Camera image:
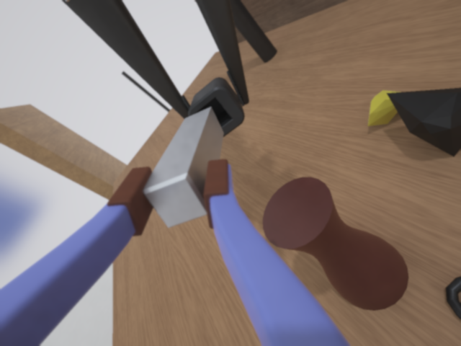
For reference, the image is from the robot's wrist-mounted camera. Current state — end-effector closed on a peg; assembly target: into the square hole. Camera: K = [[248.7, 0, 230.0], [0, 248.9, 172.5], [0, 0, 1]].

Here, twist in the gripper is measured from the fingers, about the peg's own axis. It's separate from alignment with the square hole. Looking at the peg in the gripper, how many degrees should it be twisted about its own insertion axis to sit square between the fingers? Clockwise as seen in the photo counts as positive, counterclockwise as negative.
18°

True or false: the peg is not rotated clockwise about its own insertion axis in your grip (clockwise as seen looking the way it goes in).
True

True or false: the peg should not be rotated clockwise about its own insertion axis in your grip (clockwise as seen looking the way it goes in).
False

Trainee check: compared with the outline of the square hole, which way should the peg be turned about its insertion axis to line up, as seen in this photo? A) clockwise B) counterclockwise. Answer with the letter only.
B

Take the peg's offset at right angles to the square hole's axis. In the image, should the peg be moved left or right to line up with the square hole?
Right

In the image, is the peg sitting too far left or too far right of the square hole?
Left

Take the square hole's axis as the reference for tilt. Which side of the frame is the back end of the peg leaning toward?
Left

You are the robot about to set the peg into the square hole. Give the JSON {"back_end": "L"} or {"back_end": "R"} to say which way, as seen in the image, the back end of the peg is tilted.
{"back_end": "L"}

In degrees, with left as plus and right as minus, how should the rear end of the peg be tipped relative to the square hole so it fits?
-4°
